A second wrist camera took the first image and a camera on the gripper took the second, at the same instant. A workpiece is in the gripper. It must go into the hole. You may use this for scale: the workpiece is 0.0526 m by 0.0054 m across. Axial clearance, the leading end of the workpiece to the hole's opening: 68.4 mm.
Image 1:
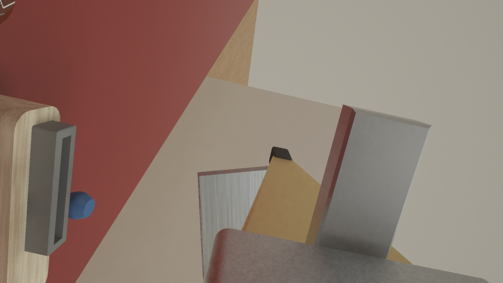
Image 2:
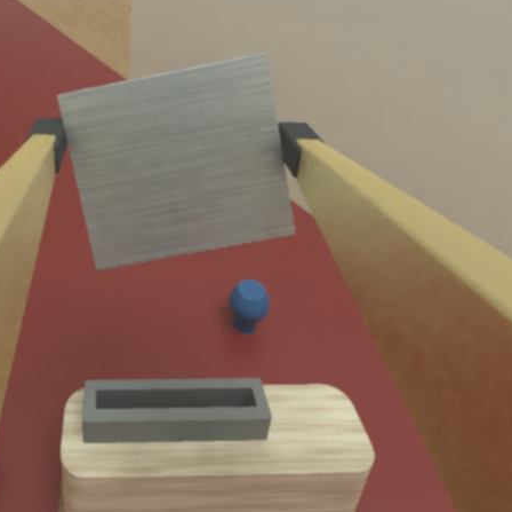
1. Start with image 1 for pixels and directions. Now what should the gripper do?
Tilt the workpiece's tail end 19 deg toward the bottom of the picture and 10 deg nearer to the camera, pivoting on its leading end. Move the workpiece 3.2 mm toward the top of the picture and 5.5 mm further from the camera. Then push it straight in.
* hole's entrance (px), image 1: [62, 191]
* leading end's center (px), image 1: [200, 228]
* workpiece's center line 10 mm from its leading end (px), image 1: [222, 226]
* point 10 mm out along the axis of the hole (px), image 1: [83, 195]
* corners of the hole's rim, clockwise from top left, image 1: [62, 138], [71, 135], [62, 237], [53, 245]
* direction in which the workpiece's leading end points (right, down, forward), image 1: [-0.97, 0.07, -0.24]
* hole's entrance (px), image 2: [175, 398]
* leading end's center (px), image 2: [194, 249]
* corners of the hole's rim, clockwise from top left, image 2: [95, 389], [252, 387], [257, 406], [95, 409]
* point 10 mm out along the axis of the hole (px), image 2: [177, 378]
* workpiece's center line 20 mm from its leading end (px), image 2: [180, 177]
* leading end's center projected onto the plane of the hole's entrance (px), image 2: [178, 416]
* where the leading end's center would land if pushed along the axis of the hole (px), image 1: [54, 196]

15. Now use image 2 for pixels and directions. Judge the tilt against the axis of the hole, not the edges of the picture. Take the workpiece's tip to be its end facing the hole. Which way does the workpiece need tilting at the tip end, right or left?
Left

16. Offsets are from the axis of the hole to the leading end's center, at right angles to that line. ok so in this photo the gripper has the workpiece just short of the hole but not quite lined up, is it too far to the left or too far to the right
too far to the right
